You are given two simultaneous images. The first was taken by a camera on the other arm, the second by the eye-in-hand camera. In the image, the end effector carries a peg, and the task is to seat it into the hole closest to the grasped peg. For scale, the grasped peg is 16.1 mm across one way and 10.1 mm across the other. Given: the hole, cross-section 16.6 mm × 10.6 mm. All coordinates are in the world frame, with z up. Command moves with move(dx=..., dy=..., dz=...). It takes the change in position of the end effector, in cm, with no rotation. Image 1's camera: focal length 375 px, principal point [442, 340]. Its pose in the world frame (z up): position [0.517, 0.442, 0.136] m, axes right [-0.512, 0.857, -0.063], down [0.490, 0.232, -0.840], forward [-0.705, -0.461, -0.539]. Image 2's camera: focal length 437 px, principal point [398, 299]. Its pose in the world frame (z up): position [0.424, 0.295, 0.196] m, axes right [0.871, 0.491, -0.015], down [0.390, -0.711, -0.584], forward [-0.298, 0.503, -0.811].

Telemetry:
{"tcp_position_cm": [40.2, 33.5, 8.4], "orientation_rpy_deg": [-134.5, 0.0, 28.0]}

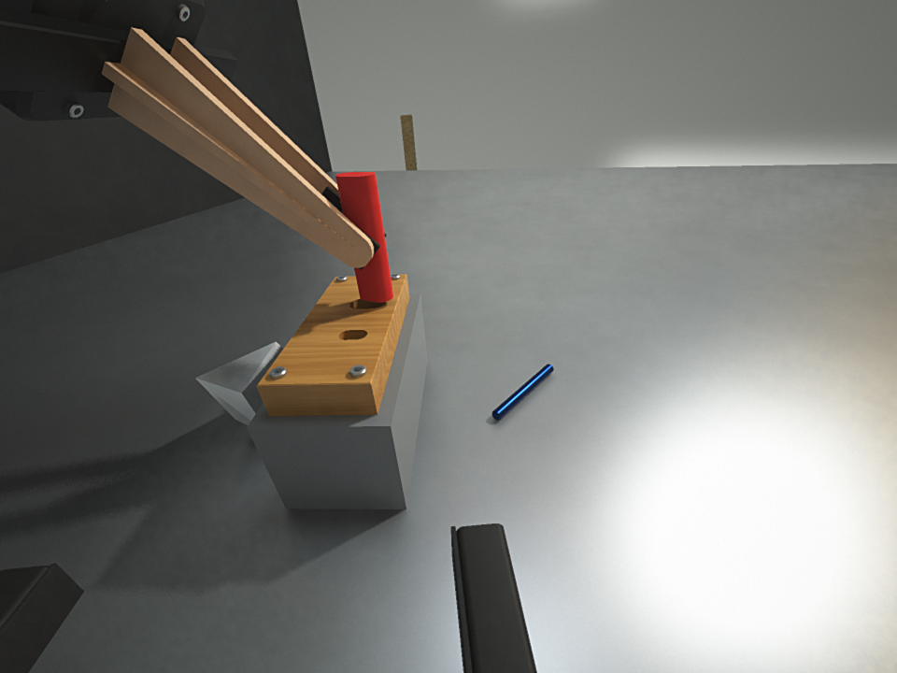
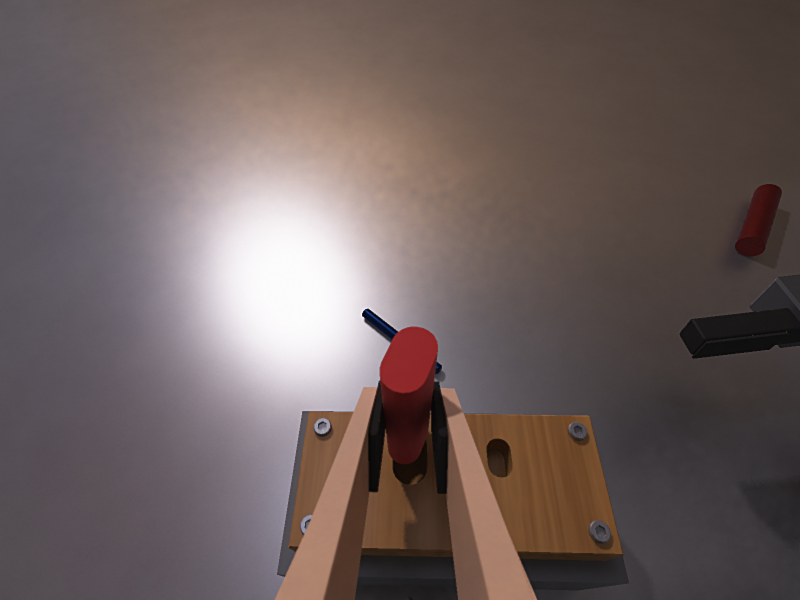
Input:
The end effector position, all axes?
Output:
[40.2, 33.5, 8.4]
